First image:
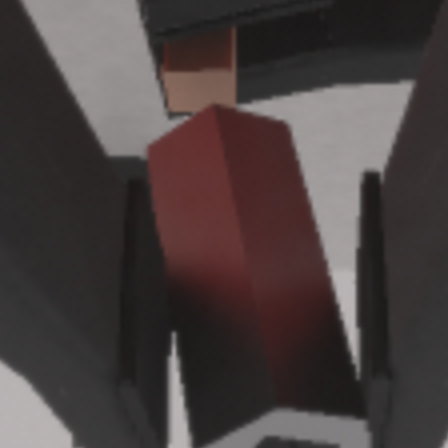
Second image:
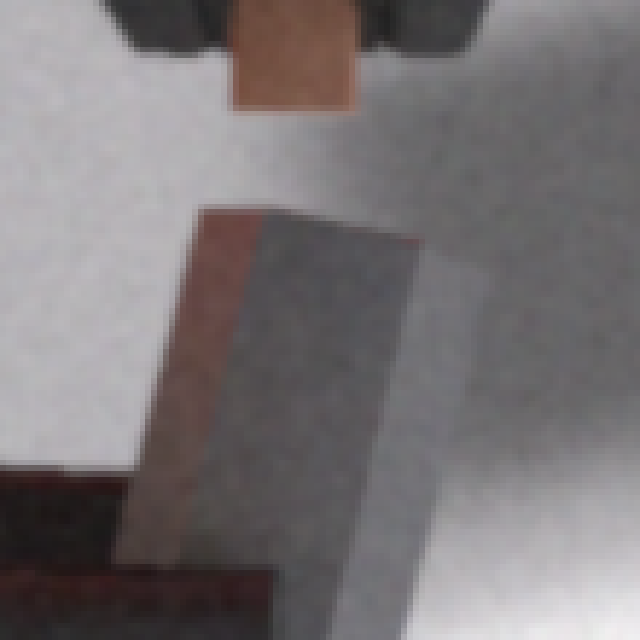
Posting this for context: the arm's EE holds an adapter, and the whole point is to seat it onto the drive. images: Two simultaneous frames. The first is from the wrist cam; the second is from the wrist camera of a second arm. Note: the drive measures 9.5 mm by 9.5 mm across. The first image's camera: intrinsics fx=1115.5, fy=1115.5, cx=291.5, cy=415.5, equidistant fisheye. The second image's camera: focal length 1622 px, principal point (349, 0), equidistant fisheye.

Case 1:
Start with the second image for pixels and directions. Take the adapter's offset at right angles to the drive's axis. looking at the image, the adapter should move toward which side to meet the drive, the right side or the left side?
the left side
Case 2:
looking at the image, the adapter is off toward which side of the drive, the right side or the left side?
the right side
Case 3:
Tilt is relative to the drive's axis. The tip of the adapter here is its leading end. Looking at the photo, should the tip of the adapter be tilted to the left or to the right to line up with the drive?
To the left.
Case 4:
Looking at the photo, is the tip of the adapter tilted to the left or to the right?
To the right.
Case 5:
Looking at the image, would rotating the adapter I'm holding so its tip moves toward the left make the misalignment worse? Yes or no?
No
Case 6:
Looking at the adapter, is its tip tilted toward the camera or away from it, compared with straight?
away
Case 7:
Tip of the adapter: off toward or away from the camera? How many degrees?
Away, 10°
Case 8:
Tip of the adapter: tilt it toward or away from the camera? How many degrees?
Toward, 10°
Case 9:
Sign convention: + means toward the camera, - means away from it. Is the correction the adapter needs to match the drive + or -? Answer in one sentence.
The correction is -.
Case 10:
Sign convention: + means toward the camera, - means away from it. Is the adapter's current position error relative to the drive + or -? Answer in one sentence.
The error is +.
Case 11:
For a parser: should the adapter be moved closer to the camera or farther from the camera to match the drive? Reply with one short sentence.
It should be moved farther from the camera.
